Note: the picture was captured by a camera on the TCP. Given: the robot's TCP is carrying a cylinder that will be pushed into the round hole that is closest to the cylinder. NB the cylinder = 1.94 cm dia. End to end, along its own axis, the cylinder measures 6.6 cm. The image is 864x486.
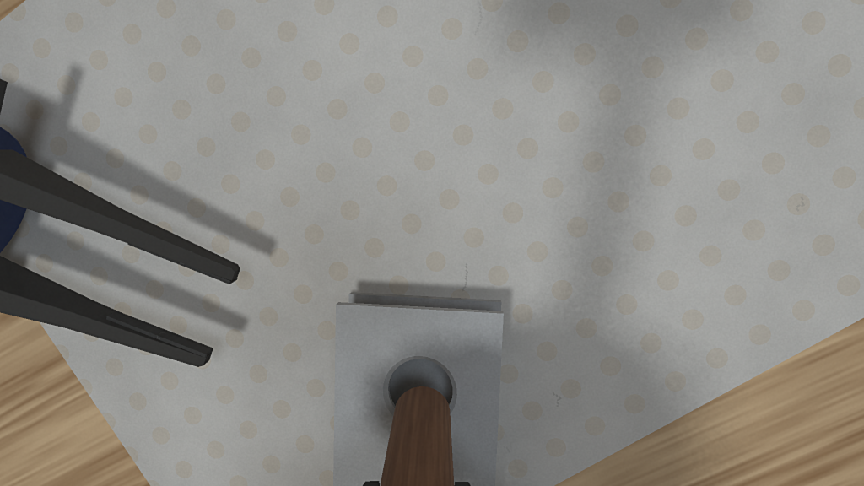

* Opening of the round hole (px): (419, 392)
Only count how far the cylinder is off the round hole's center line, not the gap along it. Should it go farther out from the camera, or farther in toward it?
Farther in toward the camera, 4 mm.
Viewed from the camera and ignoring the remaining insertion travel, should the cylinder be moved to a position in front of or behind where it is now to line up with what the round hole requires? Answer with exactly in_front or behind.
in_front
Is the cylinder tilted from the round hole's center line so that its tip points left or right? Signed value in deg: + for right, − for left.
-5
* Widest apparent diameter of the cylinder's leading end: 56 px
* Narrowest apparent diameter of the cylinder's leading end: 53 px
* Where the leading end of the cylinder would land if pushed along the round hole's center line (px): (424, 404)
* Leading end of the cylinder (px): (422, 413)
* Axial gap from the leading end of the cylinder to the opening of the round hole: 7 mm
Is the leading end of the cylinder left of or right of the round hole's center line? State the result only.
Right
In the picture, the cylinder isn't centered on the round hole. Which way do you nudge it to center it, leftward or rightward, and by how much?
Leftward, 3 mm
